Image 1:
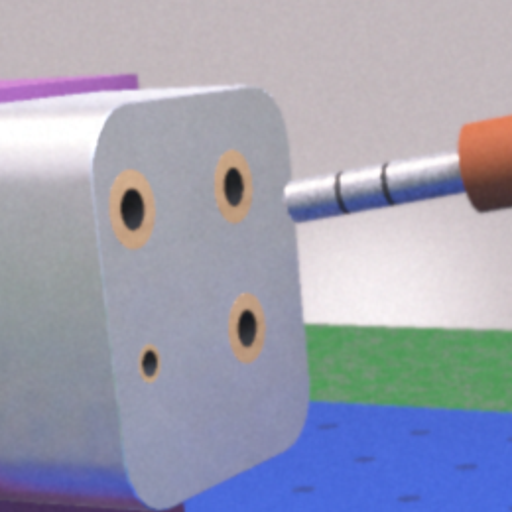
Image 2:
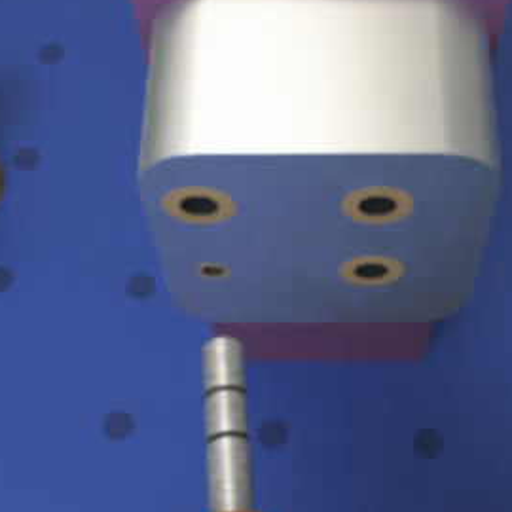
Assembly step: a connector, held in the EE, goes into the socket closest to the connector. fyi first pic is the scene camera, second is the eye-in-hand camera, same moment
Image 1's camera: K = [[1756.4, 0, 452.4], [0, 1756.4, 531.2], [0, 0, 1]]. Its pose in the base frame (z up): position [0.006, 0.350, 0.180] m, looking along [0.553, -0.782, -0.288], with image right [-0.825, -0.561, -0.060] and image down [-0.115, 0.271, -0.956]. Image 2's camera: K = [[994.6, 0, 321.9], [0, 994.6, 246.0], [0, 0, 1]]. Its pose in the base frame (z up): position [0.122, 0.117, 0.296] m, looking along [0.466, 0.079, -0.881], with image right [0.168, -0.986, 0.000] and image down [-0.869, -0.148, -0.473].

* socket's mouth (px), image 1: (132, 209)
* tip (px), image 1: (289, 203)
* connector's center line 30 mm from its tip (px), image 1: (474, 168)
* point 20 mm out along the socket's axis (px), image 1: (243, 208)
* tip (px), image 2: (222, 343)
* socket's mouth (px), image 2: (199, 205)
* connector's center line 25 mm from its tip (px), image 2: (231, 495)
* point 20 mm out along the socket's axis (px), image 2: (191, 314)
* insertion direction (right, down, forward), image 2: [0.00, -0.88, 0.47]
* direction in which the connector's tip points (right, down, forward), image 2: [-0.11, -0.80, 0.59]
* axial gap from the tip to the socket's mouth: 25.0 mm
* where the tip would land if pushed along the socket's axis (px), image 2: (229, 205)
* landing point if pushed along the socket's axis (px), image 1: (150, 205)
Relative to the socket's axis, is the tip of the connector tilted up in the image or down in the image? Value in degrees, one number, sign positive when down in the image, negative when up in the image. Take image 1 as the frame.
+9
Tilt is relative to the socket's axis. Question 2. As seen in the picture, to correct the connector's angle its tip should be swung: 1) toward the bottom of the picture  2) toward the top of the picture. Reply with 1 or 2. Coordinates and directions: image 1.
2
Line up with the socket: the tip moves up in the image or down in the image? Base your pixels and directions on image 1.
down
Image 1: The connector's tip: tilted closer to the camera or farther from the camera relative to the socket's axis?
closer
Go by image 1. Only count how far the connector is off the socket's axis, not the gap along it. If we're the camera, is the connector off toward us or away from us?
away from us
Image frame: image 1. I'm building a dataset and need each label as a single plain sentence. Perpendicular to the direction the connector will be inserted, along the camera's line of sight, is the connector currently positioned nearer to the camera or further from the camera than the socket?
It is positioned further from the camera.
